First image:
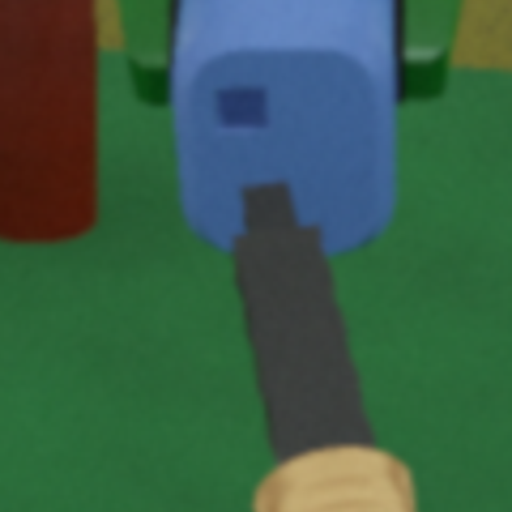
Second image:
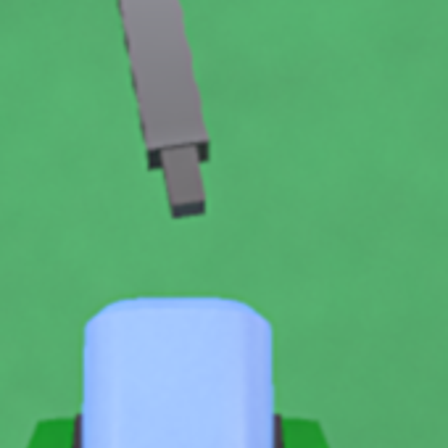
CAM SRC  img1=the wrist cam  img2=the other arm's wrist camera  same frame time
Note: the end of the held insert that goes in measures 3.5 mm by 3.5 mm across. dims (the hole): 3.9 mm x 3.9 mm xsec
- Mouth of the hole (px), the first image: [242, 110]
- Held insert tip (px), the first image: [265, 201]
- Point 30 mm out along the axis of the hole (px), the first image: [226, 366]
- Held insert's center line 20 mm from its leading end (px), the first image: [306, 382]
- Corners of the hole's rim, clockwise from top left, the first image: [216, 90], [266, 89], [268, 128], [219, 130]
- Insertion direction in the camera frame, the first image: [-0.01, -0.80, 0.61]
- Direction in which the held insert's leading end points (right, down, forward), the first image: [-0.18, -0.79, 0.59]
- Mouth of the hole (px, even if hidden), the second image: [211, 320]
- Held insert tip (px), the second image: [188, 209]
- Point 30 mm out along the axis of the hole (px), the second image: [209, 59]
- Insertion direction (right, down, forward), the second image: [0.00, 0.98, -0.20]
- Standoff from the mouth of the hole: 11.9 mm
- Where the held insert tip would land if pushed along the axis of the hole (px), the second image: [189, 320]
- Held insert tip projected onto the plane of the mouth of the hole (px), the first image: [269, 108]
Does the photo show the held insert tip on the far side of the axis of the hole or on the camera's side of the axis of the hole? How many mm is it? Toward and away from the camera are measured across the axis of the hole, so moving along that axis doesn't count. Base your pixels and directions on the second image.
0.1 mm to the camera's side
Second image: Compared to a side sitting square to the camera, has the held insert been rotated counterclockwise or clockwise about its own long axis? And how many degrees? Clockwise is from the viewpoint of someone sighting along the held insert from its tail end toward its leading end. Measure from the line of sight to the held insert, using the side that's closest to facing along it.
Unclear from this view: somewhere between 17 degrees clockwise and 18 degrees counterclockwise. I'd look again from closer, or from another side.
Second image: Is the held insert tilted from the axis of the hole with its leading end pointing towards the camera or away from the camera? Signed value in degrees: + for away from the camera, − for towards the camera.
0
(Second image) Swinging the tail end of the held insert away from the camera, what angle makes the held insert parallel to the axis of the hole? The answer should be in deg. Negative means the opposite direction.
0
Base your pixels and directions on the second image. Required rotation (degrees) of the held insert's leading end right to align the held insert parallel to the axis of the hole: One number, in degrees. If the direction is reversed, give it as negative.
-10
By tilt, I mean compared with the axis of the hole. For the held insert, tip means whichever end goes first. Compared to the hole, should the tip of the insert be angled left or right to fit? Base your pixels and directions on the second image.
Left.
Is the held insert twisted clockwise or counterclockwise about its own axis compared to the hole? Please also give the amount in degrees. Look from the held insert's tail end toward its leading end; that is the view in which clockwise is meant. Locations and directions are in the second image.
Hard to tell from this view: somewhere between 17 degrees clockwise and 12 degrees counterclockwise. I'd look again from closer, or from another side.
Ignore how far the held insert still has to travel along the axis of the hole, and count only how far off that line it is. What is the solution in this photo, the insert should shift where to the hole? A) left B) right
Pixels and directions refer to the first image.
A
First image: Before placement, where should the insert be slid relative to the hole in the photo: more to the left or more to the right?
It should be slid more to the left.
